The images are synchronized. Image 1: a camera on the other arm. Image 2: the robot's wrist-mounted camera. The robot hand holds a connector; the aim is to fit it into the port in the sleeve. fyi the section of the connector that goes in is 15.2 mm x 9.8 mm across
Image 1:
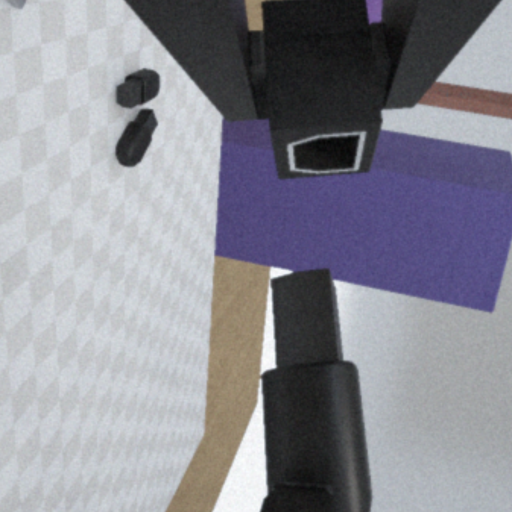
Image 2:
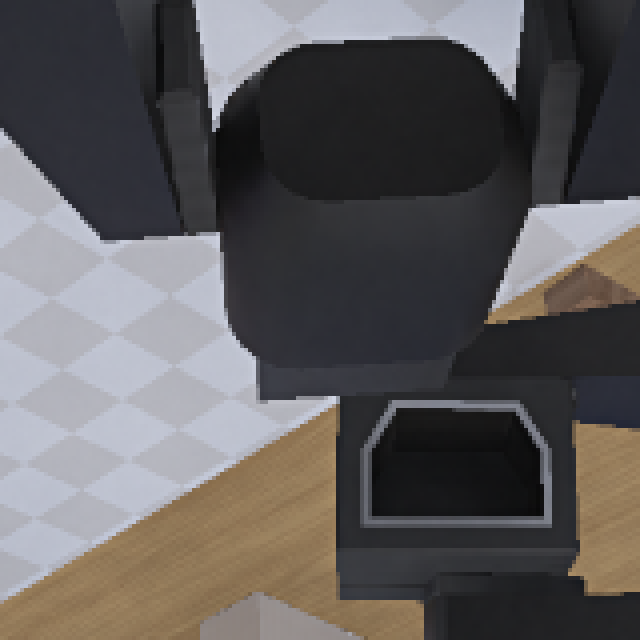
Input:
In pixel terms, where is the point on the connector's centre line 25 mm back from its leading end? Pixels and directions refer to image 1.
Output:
[317, 444]

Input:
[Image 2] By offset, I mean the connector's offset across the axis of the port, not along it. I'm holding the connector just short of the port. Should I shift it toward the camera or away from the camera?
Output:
I should shift it toward the camera.

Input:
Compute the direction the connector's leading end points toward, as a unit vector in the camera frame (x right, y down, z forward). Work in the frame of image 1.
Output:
[-0.10, -0.91, 0.41]

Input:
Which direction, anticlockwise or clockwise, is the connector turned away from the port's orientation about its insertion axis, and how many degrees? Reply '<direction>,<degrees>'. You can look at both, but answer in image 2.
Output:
anticlockwise,6

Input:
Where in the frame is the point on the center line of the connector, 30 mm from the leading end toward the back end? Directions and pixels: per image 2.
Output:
[370, 183]

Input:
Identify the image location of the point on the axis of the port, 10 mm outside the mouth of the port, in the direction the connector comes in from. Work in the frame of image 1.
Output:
[331, 213]

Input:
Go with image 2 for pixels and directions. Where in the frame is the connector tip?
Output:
[345, 340]

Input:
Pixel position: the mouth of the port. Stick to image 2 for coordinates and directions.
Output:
[456, 462]

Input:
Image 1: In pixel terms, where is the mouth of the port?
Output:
[325, 155]

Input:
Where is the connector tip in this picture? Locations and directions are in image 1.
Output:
[304, 281]

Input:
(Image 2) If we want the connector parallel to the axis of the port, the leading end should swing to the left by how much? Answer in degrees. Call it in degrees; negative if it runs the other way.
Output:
-4

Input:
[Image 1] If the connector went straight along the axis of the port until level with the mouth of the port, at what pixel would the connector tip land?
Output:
[295, 177]

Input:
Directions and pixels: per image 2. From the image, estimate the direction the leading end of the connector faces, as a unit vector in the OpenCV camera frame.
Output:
[-0.09, 0.35, 0.93]

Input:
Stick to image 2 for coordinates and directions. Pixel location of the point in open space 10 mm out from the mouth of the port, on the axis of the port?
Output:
[462, 431]

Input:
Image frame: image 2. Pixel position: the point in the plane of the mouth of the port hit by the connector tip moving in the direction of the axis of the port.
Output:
[347, 409]
